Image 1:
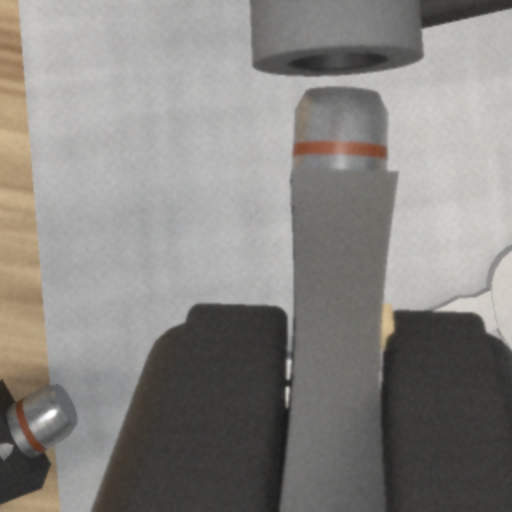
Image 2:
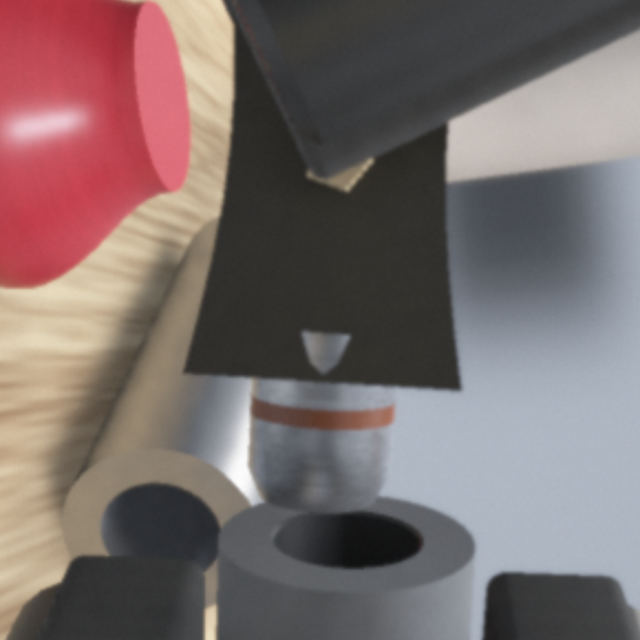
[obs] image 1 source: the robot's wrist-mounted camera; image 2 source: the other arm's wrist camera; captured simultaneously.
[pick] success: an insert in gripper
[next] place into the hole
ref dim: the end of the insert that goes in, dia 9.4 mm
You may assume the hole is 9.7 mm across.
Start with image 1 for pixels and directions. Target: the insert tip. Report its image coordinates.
(342, 93)

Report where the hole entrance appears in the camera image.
(338, 62)

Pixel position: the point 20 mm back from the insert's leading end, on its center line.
(334, 300)

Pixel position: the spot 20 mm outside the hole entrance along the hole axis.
(350, 271)

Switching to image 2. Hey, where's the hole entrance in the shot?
(347, 537)

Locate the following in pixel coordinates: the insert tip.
(316, 497)

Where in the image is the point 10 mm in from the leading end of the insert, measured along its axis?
(326, 344)

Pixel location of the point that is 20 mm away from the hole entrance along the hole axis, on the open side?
(360, 237)

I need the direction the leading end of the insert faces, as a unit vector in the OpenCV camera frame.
[-0.07, 1.00, 0.01]

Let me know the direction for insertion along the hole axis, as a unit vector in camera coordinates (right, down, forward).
[-0.04, 0.99, 0.10]

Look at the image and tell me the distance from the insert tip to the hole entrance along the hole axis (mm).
2.8 mm

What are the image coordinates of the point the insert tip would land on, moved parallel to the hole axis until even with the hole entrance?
(314, 538)

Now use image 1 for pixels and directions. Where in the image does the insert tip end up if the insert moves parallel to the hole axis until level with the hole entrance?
(340, 65)

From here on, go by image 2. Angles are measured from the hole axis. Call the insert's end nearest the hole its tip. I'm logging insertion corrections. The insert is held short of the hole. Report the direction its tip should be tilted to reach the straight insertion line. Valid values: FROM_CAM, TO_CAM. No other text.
FROM_CAM

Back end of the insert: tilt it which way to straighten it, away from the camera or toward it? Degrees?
Toward the camera, 5.5°

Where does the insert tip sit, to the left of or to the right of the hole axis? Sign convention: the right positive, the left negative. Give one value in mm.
-2.1

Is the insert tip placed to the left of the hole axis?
Yes

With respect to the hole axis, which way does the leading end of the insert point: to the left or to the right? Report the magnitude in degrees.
Left, 1.4°

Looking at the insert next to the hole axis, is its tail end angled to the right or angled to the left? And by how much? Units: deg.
Right, 1.4°

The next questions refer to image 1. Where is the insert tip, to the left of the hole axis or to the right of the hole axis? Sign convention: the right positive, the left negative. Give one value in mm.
+0.2
